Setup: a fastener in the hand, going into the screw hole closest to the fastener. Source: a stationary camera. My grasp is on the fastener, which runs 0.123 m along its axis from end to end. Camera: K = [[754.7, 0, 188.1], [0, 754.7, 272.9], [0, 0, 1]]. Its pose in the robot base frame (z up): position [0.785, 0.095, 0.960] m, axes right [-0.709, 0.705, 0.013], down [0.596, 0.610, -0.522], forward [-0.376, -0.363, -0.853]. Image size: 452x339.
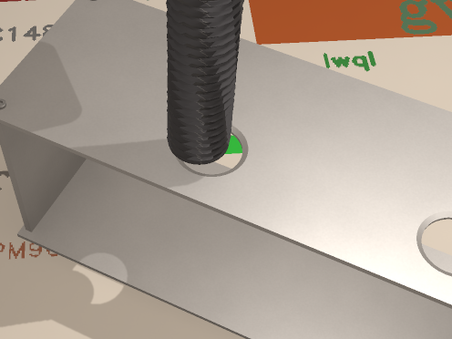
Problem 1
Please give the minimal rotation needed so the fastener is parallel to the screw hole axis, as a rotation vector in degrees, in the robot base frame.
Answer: [1, 0, 0]
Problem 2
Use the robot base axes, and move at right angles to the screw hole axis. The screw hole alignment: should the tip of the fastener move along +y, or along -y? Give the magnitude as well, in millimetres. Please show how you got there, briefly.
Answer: Move right ≈ 4.0 mm, along [-0.68, 0.74, 0.00]
Move farther from the camera ≈ 5.3 mm, along [-0.74, -0.68, 0.00]
y: 4.0 × 0.74 + 5.3 × -0.68 = -0.6 mm
Final answer: -y, 0.6 mm
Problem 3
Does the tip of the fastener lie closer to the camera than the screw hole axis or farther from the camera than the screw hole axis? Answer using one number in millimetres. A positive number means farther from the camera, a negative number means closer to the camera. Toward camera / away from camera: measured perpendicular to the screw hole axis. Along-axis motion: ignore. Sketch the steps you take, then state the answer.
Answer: Bottom at (198, 141), screw hole at (210, 147)
Gap along the axis ≈ 8.5 mm
Pushed straight in, it lands at (197, 159)
Its miss has a component of 12.5 px closer to the camera
Scale that way ≈ 2.36 px/mm
Offset = 12.5 / 2.36 = 5.3 mm
Final answer: -5.3
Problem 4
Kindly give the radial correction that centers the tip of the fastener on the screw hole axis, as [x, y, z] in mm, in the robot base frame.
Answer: [-6.6, -0.6, 0.0]
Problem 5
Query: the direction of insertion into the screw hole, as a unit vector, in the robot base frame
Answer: [0.00, 0.00, -1.00]
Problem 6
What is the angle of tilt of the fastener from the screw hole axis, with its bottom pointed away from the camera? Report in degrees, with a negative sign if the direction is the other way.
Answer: 1
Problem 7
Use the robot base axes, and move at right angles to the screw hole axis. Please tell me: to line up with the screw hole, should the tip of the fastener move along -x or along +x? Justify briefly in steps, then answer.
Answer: Move right ≈ 4.0 mm, along [-0.68, 0.74, 0.00]
Move farther from the camera ≈ 5.3 mm, along [-0.74, -0.68, 0.00]
x: 4.0 × -0.68 + 5.3 × -0.74 = -6.6 mm
Final answer: -x
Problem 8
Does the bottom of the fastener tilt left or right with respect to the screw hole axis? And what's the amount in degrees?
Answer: 0 degrees
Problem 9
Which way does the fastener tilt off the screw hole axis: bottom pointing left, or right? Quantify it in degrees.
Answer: 0 degrees
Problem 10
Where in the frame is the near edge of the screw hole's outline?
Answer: (209, 172)
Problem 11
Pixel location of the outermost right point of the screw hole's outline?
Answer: (242, 149)
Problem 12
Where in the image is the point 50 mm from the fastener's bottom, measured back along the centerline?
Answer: (204, 13)
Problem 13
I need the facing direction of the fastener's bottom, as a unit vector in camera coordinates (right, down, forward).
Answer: [-0.02, 0.51, 0.86]
